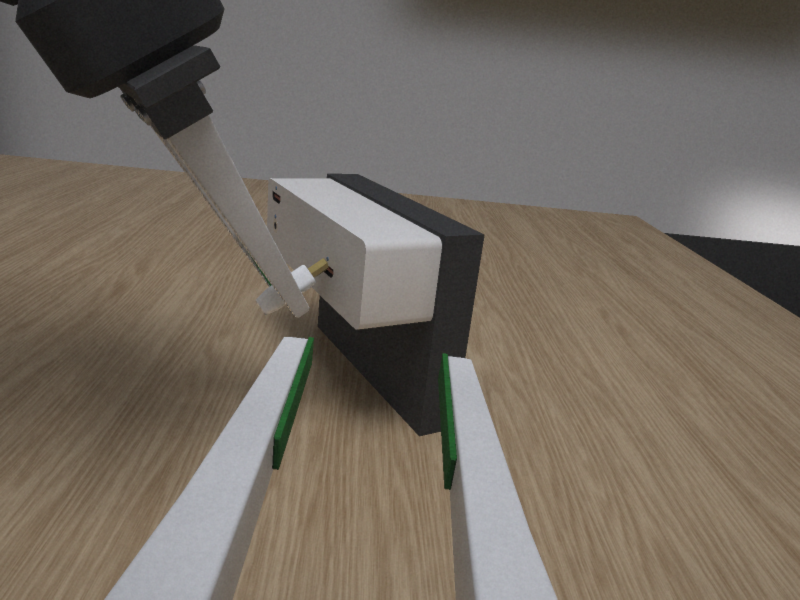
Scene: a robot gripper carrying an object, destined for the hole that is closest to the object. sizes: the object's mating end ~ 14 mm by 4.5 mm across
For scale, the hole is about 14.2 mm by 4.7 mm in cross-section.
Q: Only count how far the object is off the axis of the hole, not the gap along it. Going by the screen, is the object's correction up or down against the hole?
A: The correction is down on the screen.
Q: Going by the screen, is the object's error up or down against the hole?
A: The error is up on the screen.
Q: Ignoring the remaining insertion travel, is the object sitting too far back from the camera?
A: No.
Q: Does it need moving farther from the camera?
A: Yes.
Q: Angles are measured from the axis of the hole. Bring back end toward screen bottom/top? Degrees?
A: Toward screen top, 30°
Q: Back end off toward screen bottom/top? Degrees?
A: Toward screen bottom, 30°
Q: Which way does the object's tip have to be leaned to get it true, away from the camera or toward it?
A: Away
